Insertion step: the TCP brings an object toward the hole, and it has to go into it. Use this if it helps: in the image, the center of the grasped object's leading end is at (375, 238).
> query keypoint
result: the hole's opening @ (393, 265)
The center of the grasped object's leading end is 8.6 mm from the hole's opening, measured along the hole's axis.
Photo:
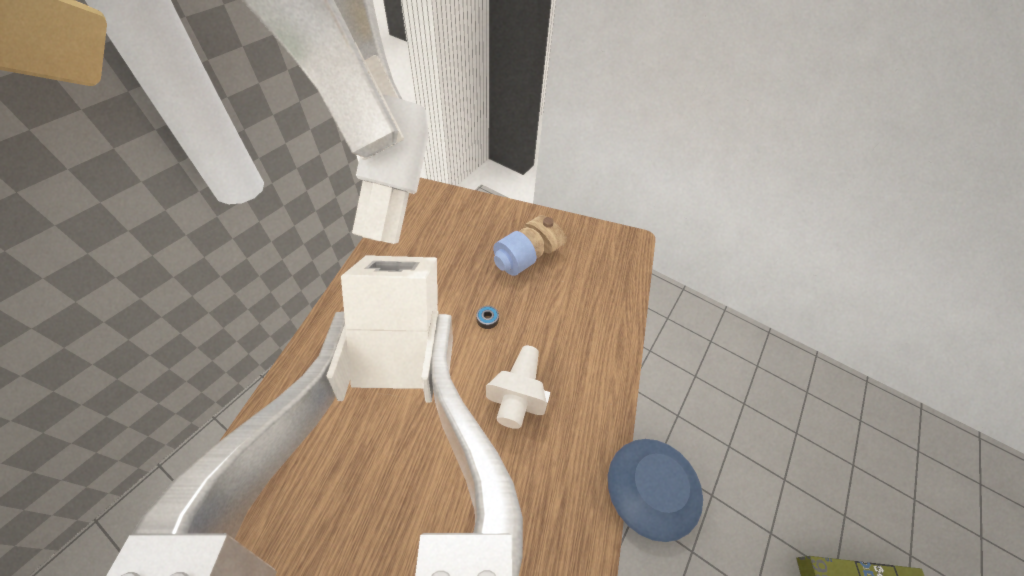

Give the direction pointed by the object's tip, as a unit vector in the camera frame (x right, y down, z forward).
[-0.25, 0.96, 0.12]

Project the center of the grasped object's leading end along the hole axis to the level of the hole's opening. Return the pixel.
(377, 267)

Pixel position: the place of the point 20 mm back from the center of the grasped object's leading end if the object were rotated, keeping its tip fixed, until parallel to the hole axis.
(371, 165)

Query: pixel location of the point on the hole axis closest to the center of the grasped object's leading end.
(391, 236)

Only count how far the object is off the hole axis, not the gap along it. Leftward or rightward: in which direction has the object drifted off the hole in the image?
Leftward

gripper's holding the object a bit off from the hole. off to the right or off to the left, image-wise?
to the left

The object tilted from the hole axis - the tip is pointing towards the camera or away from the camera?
towards

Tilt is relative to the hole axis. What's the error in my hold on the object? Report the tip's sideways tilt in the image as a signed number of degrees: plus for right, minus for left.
-14°

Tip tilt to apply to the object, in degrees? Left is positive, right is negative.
-14°

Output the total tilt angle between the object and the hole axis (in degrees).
16
